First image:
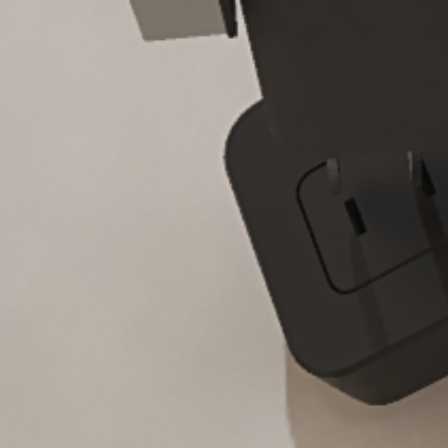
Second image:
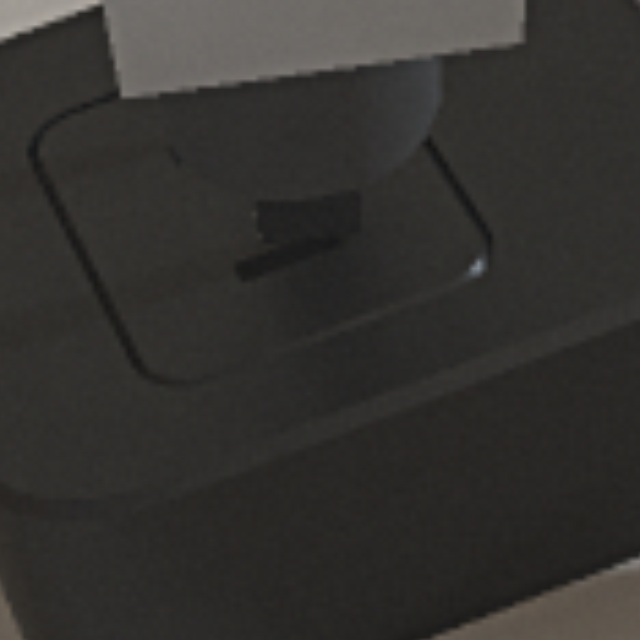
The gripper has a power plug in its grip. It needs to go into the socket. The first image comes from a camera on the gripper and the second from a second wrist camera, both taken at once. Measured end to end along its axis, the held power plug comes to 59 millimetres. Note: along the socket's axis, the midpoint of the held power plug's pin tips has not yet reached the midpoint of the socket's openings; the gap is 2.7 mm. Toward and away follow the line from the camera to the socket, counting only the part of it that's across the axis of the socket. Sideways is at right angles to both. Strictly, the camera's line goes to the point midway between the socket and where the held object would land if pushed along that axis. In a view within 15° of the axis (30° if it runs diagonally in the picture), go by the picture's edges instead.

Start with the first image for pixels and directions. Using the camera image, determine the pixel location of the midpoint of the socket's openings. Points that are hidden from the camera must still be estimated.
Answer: [389, 197]

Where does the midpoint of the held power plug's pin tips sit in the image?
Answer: [375, 173]

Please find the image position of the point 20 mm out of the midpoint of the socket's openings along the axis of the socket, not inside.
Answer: [337, 144]

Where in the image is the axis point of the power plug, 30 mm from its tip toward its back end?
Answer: [364, 52]

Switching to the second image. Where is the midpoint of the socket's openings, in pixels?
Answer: [253, 195]

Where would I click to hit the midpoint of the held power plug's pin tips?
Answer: [295, 141]

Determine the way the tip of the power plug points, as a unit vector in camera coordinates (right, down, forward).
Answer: [0.03, 0.26, 0.96]

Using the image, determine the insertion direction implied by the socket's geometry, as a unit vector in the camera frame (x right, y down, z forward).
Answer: [0.16, 0.57, 0.81]

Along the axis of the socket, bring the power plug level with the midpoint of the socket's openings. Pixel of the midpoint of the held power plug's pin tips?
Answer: [303, 175]

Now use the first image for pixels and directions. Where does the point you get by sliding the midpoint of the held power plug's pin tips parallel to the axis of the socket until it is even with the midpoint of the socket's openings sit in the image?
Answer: [381, 180]

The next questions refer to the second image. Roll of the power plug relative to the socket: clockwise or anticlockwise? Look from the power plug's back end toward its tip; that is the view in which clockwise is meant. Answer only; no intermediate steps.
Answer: clockwise

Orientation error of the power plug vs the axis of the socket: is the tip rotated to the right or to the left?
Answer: left

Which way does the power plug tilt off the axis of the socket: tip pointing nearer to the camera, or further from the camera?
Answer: further

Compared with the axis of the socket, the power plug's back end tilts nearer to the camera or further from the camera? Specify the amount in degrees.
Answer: nearer, 21 degrees

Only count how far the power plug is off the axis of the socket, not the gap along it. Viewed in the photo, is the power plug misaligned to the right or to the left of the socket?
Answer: Right

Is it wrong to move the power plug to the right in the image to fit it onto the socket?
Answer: Yes
